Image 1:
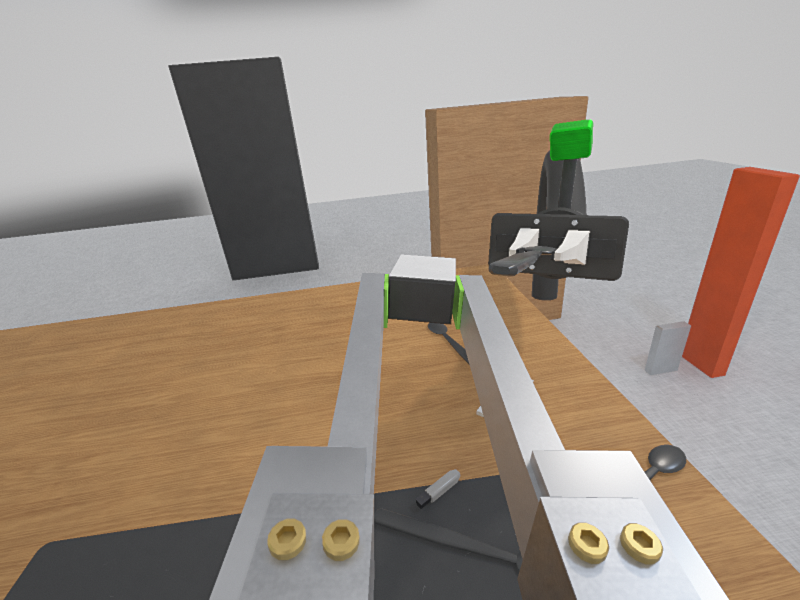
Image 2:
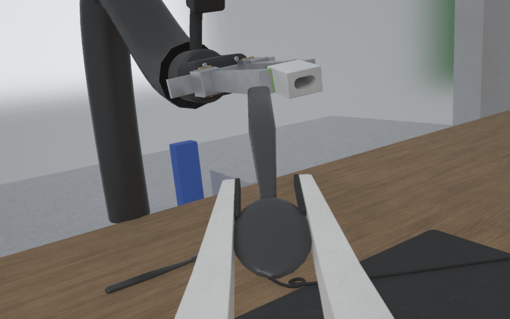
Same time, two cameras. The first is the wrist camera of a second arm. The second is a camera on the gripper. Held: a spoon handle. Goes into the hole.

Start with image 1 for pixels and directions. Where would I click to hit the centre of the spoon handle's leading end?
(500, 270)

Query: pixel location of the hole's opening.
(426, 274)

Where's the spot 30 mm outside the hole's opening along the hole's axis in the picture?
(430, 259)

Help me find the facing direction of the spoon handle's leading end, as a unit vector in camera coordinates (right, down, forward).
[-0.45, 0.17, -0.88]

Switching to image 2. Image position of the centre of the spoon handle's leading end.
(258, 88)

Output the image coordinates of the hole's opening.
(305, 82)

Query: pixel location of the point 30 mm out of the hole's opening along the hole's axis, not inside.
(326, 90)

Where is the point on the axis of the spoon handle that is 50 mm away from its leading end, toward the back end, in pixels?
(261, 121)

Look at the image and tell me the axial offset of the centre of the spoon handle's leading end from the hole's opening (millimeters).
3.8 mm

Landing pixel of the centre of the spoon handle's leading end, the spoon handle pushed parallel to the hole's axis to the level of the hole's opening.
(256, 87)

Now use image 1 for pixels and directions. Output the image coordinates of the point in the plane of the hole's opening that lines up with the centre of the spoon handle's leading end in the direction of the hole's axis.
(501, 272)

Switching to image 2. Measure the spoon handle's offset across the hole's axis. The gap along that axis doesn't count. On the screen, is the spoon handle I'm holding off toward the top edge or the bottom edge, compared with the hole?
bottom

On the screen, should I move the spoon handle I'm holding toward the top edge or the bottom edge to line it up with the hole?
top

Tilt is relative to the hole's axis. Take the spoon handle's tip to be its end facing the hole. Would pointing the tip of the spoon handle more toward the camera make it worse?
No

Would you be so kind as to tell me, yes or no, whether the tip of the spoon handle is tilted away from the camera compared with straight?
Yes

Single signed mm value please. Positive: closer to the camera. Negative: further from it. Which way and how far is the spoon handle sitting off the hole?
30.9

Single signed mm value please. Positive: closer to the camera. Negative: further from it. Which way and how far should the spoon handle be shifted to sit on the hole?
-30.9

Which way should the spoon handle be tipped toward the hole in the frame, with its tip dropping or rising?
dropping

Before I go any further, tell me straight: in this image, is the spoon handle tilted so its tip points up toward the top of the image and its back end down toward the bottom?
Yes

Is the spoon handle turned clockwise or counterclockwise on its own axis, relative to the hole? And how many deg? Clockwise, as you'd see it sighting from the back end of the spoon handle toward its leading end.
Clockwise, 2°
